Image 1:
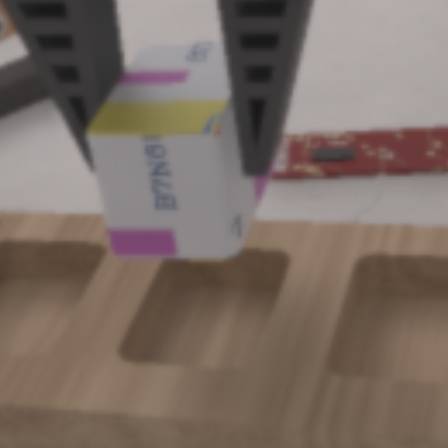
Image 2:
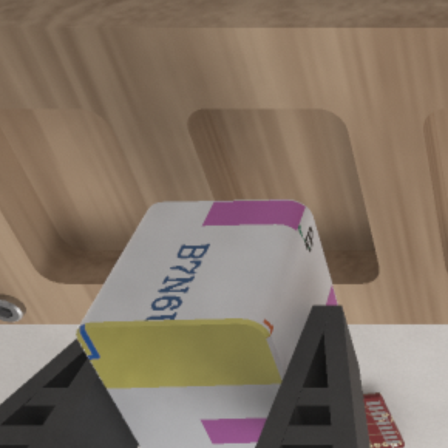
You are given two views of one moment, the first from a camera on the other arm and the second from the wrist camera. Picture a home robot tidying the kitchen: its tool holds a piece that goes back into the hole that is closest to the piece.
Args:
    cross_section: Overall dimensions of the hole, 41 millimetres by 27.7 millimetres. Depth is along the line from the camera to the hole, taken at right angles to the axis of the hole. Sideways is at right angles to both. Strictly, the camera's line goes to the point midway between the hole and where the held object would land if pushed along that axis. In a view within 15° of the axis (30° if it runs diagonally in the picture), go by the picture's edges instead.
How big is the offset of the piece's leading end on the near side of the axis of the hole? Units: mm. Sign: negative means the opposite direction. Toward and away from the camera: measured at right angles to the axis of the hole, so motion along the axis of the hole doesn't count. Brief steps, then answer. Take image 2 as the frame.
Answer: Image 2: leading end at [258, 289], hole at [290, 203]
Image 1: leading end at [197, 206], hole at [207, 303]
Let g be the gap along the axis, d the offset away from image 2's camera, and s the offset to the right in image 2
s ≈ 1.0 mm
In image 2 it looks 15.4 mm out along the axis: 0.67 g + 0.74 d = 15.4
In image 1 it looks 0.7 mm across the axis (right is positive): 0.76 d - 0.65 s = 0.7
Solving: g = 21.0 mm, d = 1.8 mm
Answer: -1.8

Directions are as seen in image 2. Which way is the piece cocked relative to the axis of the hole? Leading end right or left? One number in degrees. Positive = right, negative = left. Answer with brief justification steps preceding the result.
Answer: Leading end at [258, 289]
20 mm back along its center line: [223, 381]
If it were straight, that would be at [218, 381]
The difference has a component of 4.2 px right
At about 7.04 px/mm, that's 4.2 / 7.04 = 0.6 mm
Its tail end leans asin(0.6 / 20) = 2° that way, so its leading end points left
Answer: -2

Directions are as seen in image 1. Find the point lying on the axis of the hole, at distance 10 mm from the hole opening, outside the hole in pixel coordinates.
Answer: [201, 260]

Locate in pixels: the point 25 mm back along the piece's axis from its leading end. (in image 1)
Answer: [176, 92]

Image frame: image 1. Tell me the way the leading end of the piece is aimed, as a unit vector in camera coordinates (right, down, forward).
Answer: [0.17, 0.94, 0.30]

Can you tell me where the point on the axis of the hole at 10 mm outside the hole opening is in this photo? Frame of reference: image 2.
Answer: [274, 238]

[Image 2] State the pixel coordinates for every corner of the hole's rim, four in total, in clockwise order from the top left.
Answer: [179, 108], [342, 108], [383, 284], [245, 284]

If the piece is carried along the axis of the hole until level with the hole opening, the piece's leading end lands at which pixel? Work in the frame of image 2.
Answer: [292, 212]

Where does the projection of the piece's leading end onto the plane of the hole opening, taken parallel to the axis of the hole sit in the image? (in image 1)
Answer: [210, 297]
